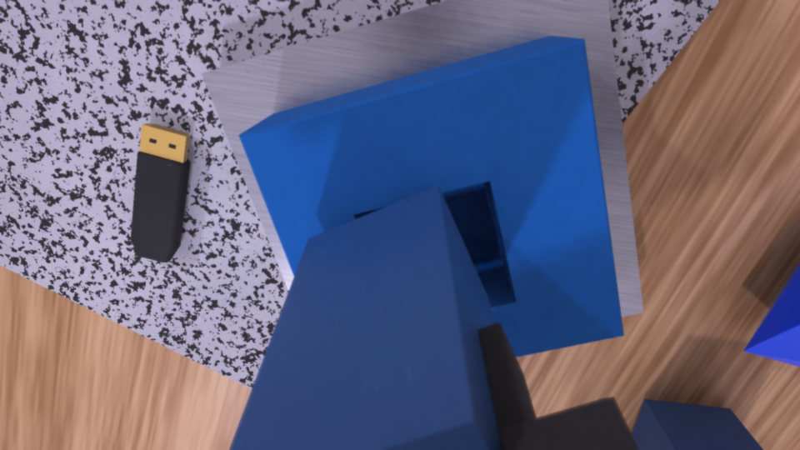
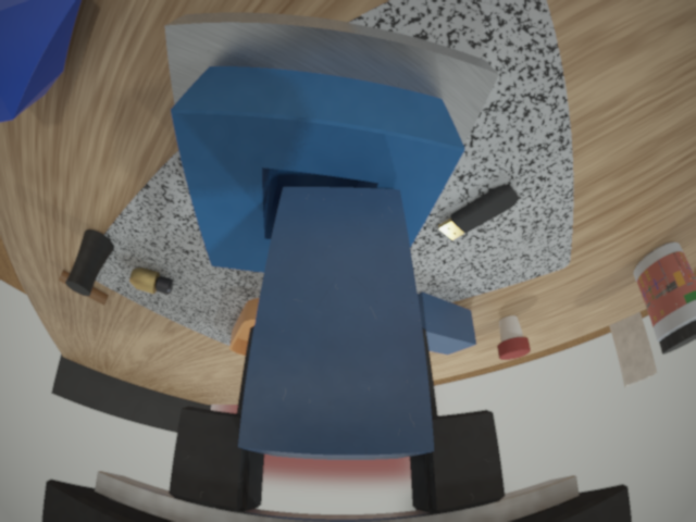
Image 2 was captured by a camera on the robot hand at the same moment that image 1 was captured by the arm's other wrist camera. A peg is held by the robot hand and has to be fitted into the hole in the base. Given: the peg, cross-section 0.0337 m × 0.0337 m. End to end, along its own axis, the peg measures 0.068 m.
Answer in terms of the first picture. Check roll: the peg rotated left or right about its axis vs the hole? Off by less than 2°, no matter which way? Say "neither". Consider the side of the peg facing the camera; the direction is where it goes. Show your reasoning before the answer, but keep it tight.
Across its leading end, its midline runs from (340, 292) to (464, 245)
Matched to the hole, that would run from (336, 284) to (467, 253)
So it's rolled about 9° left
=> Left
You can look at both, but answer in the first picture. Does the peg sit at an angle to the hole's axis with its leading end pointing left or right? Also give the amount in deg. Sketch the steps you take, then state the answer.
Leading end at (401, 269)
50 mm back along its center line: (397, 433)
If it were straight, that would be at (390, 414)
The difference has a component of 6.8 px right
At about 6.37 px/mm, that's 6.8 / 6.37 = 1.1 mm
Its tail end leans asin(1.1 / 50) = 1° that way, so its leading end points left
=> 1° left
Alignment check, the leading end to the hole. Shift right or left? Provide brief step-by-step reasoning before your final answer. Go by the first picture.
Leading end at (401, 269), hole at (437, 259)
Gap along the axis ≈ 3.7 mm
Pushed straight in, it lands at (401, 262)
Its miss has a component of 35.9 px left
Scale that way ≈ 3.95 px/mm
Offset = 35.9 / 3.95 = 9.1 mm
=> Right
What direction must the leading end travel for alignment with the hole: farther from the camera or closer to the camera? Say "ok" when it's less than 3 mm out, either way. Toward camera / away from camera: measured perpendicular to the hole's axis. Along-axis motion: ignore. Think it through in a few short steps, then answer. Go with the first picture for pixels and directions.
The first picture: leading end at (401, 269), hole at (437, 259)
The second picture: leading end at (340, 228), hole at (314, 213)
Let g be the gap along the axis, d the offset away from the first picture's camera, and s the offset to the right in the first picture
s ≈ -9.1 mm
In the first picture it looks 1.7 mm out along the axis: 0.44 g + 0.9 d + 0.07 s = 1.7
In the second picture it looks 3.9 mm out along the axis: 0.74 g - 0.64 d - 0.18 s = 3.9
Solving: g = 3.7 mm, d = 0.8 mm
=> ok
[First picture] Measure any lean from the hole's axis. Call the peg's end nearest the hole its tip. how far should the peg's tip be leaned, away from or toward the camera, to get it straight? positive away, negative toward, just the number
+4°
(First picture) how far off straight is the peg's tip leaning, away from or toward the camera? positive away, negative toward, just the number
-4°
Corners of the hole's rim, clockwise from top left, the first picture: (353, 214), (490, 180), (516, 302), (391, 329)
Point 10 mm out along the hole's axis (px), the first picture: (438, 278)
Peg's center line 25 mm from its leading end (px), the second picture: (339, 294)
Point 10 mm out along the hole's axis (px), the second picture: (311, 237)
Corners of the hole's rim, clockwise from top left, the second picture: (261, 167), (378, 183), (355, 249), (264, 238)
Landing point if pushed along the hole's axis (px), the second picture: (341, 219)
